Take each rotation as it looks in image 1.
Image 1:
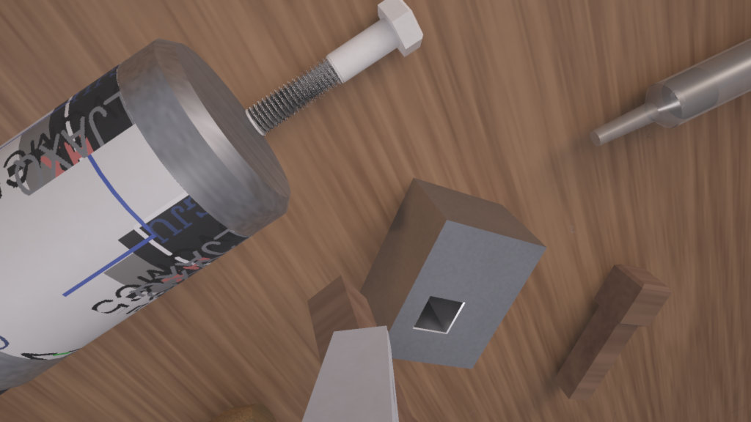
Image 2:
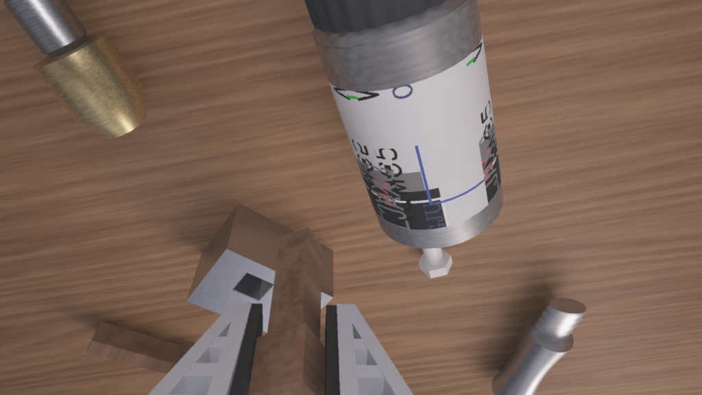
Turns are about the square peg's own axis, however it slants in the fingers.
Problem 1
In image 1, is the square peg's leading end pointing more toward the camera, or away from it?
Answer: Away
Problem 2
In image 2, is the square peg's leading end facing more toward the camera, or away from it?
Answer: Away
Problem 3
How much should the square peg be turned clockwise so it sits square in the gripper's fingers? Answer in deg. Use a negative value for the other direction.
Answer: +27
